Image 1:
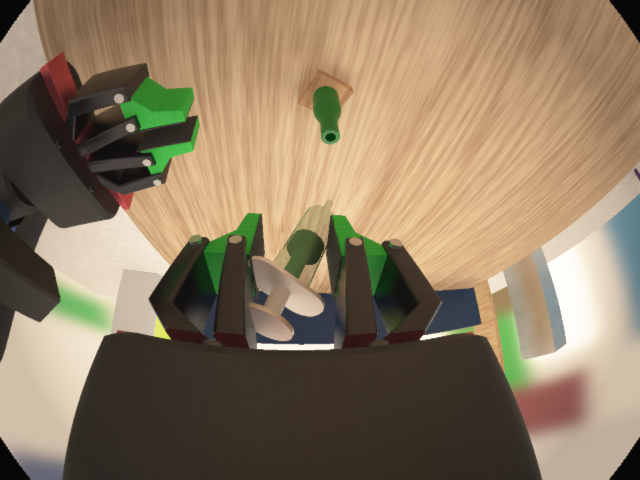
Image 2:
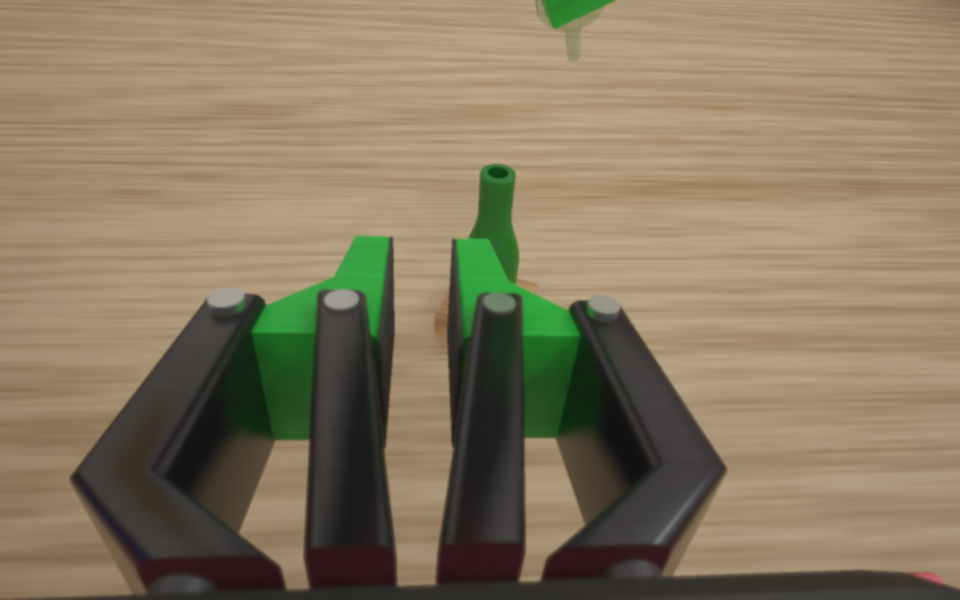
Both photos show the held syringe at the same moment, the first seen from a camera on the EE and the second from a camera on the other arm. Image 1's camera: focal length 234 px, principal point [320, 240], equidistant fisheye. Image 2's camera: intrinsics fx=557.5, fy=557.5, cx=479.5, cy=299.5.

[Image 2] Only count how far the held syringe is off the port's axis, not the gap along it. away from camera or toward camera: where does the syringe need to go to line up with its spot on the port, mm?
toward camera, 4.4 mm

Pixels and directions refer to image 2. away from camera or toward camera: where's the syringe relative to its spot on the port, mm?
away from camera, 4.4 mm

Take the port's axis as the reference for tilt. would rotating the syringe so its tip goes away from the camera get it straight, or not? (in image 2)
no

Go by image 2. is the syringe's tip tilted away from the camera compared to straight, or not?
yes

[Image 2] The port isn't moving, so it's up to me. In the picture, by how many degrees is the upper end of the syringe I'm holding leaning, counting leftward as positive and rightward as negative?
11°

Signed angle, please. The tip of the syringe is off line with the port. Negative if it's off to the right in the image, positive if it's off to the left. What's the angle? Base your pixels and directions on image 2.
-11°

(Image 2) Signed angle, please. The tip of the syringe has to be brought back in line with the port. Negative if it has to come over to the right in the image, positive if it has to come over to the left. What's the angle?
11°

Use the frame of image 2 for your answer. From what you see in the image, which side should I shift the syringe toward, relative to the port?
The left
